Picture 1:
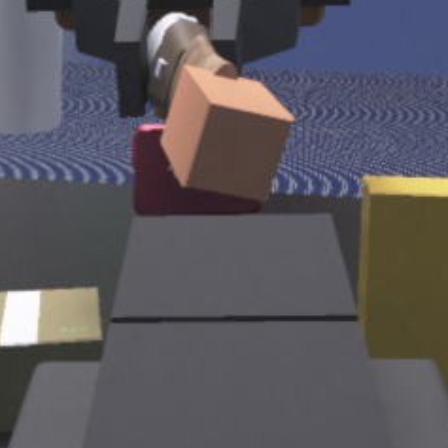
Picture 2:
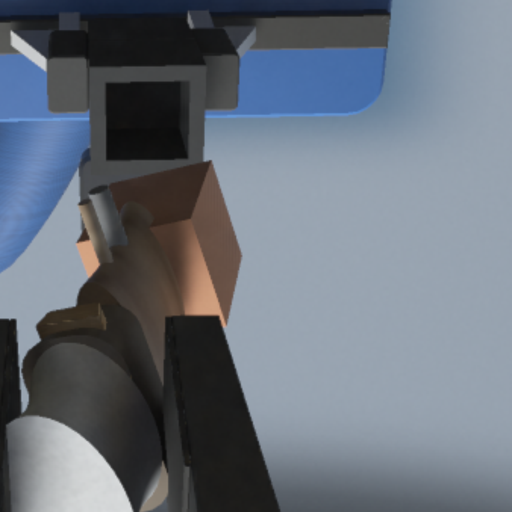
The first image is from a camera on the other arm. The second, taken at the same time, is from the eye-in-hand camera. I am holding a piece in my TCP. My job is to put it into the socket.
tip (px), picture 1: [239, 153]
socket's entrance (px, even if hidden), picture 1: [233, 302]
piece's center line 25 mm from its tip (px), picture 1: [207, 108]
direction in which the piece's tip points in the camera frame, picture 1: [0.23, 0.22, -0.95]
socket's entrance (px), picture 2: [147, 121]
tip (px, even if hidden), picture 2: [177, 217]
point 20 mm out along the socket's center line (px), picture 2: [154, 157]
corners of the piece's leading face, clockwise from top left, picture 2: [114, 183], [210, 160], [239, 251], [145, 270]
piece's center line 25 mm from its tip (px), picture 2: [147, 293]
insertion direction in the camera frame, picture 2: [-0.01, -0.37, 0.93]
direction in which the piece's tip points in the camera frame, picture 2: [0.24, -0.36, 0.90]
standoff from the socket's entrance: 48.3 mm
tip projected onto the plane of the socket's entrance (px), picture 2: [155, 117]
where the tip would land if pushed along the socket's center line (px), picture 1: [246, 308]
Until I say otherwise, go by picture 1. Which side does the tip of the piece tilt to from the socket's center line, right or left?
right
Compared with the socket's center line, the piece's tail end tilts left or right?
left
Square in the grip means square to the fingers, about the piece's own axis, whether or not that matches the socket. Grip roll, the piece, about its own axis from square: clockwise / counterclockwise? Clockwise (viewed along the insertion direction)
counterclockwise
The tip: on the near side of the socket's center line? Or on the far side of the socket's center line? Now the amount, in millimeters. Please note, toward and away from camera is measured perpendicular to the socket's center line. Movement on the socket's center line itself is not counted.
0.9 mm to the far side
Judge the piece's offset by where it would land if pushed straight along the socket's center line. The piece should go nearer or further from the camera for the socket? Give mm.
Nearer, 0.9 mm.
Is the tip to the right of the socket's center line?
yes
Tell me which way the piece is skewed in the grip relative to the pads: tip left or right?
right
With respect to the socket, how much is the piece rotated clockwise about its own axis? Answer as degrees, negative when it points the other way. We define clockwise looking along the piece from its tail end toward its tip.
-18.6
